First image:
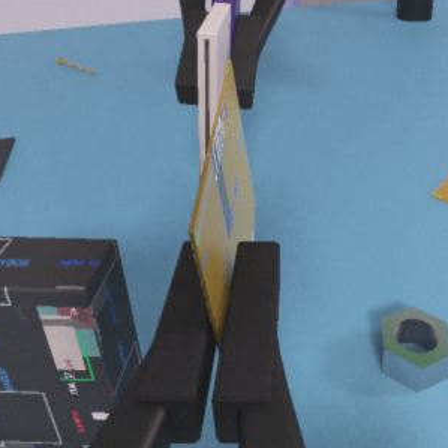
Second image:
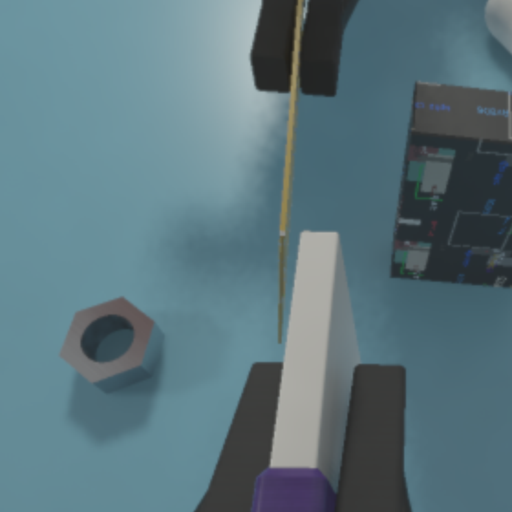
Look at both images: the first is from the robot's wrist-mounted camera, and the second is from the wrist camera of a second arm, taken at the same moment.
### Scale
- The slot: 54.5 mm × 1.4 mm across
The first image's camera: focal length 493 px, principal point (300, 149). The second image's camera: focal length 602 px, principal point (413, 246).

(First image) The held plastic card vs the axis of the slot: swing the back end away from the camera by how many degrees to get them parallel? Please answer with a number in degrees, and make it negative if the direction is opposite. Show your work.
If it were straight, the held plastic card would be seen about 30° from end-on
It's seen about 27° from end-on
Its back end leans 30 - 27 = 3° nearer to the camera, so its tip points further from the camera
Answer: 3
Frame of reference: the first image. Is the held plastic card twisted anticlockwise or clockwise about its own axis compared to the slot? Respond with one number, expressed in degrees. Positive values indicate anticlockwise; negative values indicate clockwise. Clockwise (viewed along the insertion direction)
11
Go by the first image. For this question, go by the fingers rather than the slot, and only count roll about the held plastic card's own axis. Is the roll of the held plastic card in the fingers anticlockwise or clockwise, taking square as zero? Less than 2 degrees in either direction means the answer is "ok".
Anticlockwise
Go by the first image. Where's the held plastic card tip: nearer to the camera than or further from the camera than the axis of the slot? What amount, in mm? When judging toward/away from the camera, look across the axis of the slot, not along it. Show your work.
The first image: tip at (242, 137), slot at (207, 118)
The second image: tip at (280, 300), slot at (337, 311)
Let g be the gap along the axis, d the offset away from the first image's camera, and s the offset to the right in the first image
s ≈ 13.1 mm
In the first image it looks 2.0 mm out along the axis: 0.48 g + 0.87 d - 0.07 s = 2.0
In the second image it looks 1.3 mm out along the axis: 0.91 g - 0.39 d - 0.15 s = 1.3
Solving: g = 4.1 mm, d = 1.1 mm
Answer: Further, 1.1 mm
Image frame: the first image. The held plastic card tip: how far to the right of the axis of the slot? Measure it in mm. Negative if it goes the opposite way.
13.1
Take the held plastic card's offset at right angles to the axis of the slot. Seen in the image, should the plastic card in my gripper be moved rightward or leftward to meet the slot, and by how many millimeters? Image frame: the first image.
Leftward, 13.1 mm
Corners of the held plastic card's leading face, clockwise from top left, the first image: (228, 64), (231, 64), (254, 200), (252, 200)
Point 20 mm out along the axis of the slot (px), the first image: (196, 148)
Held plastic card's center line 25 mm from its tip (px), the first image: (238, 176)
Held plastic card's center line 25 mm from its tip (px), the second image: (288, 198)
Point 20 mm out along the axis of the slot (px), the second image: (345, 226)
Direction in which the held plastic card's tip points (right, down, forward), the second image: [0.04, 0.88, -0.48]
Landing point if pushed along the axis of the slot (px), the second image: (278, 318)
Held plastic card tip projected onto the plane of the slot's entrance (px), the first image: (243, 131)
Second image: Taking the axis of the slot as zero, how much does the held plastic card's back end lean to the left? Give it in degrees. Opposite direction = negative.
3
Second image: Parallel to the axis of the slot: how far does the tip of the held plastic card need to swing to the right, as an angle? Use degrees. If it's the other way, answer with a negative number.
-3
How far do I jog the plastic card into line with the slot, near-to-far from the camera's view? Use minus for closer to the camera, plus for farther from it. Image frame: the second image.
-6.3 mm
